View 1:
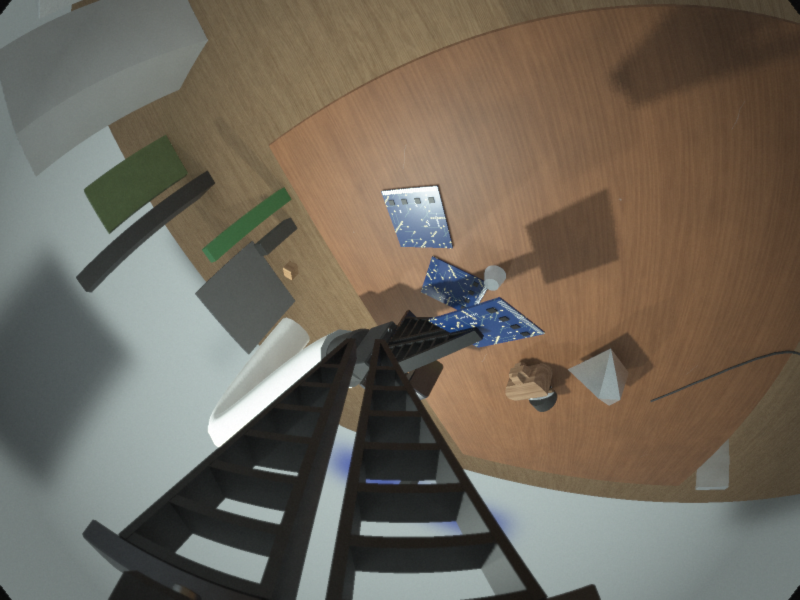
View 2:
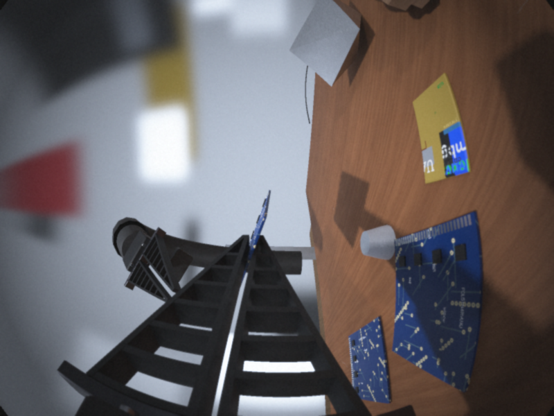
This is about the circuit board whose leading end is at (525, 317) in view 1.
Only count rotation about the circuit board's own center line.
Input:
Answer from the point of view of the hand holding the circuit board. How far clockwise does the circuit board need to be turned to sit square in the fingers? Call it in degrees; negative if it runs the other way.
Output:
-19
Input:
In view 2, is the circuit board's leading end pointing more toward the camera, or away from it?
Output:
away
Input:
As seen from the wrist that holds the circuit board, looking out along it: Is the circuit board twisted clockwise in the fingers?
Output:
yes
